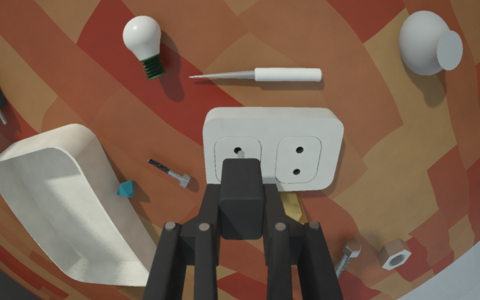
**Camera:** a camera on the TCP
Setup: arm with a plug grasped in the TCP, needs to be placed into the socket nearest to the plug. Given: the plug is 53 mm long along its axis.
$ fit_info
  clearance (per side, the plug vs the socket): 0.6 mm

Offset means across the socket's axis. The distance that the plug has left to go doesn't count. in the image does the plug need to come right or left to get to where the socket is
left
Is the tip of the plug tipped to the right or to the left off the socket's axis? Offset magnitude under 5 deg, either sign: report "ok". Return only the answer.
ok
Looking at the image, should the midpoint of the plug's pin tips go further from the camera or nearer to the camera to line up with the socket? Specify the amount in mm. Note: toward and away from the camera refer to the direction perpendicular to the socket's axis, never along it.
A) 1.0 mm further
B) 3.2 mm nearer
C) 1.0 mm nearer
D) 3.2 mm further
D
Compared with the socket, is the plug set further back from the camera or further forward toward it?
Further forward
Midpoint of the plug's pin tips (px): (241, 164)
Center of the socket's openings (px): (237, 162)
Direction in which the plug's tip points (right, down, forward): [0.00, -0.48, 0.88]
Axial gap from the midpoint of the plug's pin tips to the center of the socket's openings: 8.5 mm
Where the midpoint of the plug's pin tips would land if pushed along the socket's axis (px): (240, 158)
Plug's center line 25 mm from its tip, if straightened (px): (241, 187)
